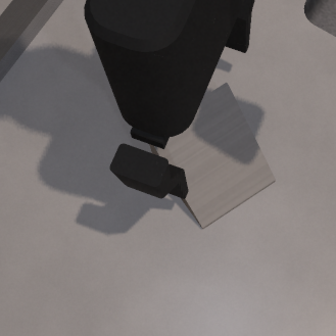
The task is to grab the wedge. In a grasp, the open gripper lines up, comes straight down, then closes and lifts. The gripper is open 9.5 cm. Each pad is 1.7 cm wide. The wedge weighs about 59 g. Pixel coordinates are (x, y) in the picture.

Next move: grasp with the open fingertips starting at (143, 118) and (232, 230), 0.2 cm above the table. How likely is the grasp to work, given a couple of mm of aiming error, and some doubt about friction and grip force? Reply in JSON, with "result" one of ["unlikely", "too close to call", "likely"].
{"result": "too close to call"}
